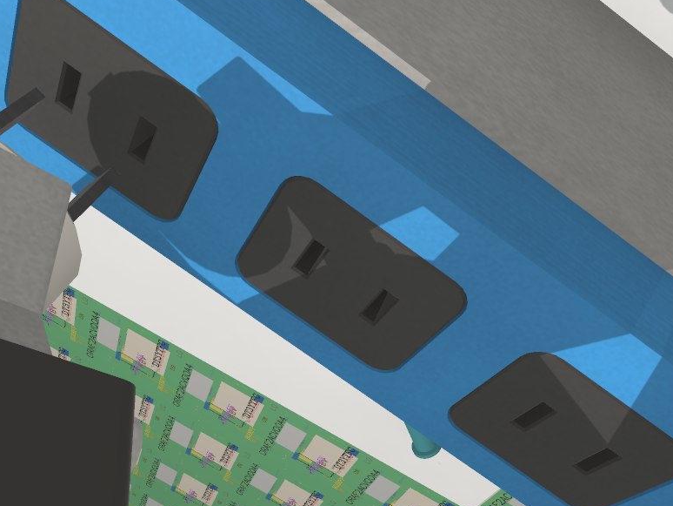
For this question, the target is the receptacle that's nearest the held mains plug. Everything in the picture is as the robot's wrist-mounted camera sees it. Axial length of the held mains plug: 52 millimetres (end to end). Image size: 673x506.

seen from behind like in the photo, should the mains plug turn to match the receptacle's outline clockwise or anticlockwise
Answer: anticlockwise
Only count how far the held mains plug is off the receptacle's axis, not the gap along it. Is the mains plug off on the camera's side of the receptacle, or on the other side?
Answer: the camera's side
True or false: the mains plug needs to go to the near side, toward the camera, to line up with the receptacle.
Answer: False
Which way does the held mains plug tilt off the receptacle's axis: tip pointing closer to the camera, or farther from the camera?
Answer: Farther
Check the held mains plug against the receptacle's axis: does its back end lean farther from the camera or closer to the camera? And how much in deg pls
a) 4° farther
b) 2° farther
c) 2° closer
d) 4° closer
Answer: c
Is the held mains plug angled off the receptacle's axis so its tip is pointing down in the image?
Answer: No
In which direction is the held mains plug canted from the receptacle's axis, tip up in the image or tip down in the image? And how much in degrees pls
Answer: 4° up
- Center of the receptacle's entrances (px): (105, 114)
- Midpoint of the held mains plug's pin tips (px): (68, 142)
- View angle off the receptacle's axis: 47°
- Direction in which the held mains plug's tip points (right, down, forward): [0.27, -0.63, 0.73]
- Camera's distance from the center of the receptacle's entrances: 10.2 cm
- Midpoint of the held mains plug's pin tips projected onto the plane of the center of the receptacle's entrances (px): (119, 107)
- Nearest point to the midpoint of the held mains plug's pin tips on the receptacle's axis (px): (54, 149)
